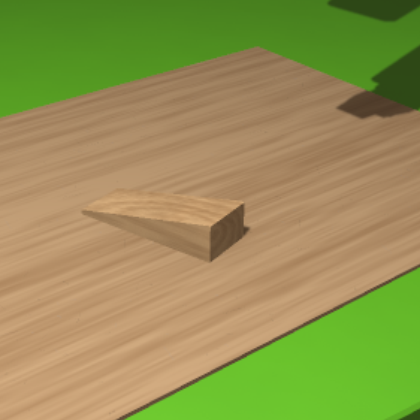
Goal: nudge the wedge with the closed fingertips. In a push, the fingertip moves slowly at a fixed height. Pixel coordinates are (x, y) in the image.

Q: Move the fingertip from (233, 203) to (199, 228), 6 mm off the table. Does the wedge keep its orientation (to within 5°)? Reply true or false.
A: false
